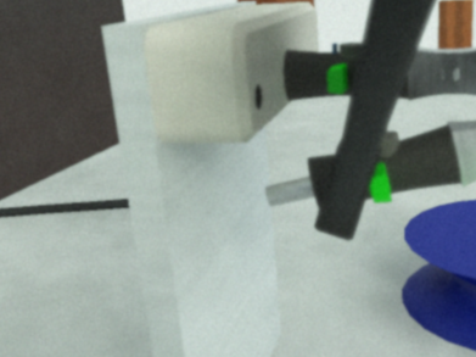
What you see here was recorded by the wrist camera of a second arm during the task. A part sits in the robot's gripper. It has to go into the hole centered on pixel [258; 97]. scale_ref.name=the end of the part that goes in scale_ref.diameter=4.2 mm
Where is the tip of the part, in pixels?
[268, 196]

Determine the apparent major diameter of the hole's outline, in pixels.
26

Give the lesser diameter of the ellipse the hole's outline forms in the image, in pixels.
7

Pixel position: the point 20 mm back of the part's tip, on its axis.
[369, 173]

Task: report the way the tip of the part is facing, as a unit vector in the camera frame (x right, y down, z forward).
[-0.96, 0.22, 0.16]

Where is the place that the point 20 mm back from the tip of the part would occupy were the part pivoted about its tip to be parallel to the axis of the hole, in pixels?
[371, 199]

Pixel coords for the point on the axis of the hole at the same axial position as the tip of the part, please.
[264, 97]

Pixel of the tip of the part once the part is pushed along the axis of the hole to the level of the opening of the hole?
[262, 196]

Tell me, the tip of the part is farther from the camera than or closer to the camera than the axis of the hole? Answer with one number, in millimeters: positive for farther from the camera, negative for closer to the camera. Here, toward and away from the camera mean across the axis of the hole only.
3

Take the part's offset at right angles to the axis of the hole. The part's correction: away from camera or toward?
Toward the camera.

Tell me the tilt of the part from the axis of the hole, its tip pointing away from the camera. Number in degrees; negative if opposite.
-4.6

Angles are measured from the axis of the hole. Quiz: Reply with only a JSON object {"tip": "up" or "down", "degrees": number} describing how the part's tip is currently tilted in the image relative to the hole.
{"tip": "down", "degrees": 13.6}

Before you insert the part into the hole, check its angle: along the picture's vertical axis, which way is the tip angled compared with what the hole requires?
Down
